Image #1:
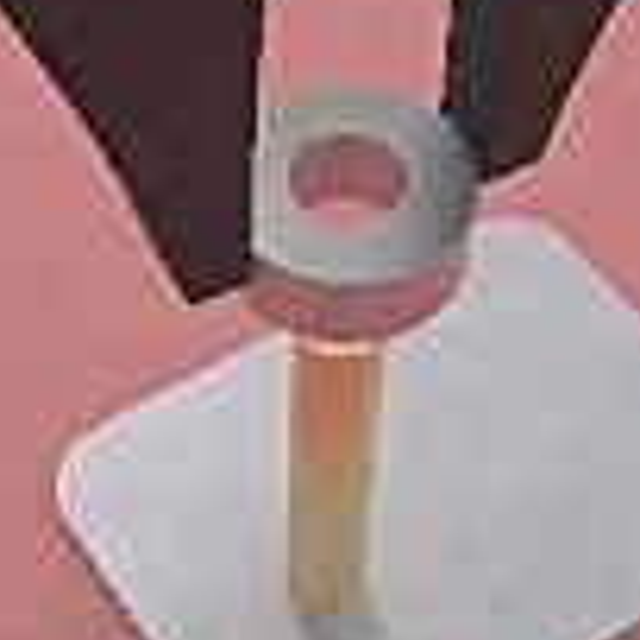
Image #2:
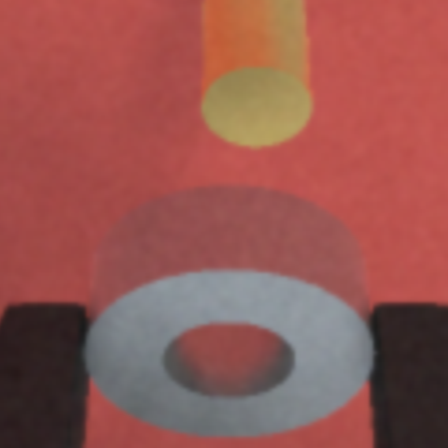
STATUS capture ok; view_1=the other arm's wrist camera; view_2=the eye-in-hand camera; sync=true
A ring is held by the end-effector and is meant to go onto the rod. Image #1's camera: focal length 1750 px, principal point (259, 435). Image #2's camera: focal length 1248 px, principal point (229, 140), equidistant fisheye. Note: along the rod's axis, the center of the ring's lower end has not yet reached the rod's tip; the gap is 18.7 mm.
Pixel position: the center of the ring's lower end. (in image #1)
(344, 244)
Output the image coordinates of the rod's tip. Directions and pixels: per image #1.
(340, 315)
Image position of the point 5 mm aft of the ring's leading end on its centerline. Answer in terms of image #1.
(346, 211)
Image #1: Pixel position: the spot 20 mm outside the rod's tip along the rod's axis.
(347, 197)
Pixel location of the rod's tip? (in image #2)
(256, 107)
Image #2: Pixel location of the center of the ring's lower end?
(229, 276)
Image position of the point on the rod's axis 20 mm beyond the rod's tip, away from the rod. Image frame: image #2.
(260, 257)
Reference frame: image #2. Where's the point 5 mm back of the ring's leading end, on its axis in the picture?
(229, 318)
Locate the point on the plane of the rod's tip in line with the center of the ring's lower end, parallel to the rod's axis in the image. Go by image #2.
(229, 138)
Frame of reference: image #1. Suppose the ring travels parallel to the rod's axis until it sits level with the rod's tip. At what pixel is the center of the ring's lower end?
(337, 353)
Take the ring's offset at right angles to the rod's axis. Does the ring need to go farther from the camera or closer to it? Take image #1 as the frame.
Farther from the camera, by 5 mm.
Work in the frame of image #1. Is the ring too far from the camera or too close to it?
Too close to the camera, by 5 mm.
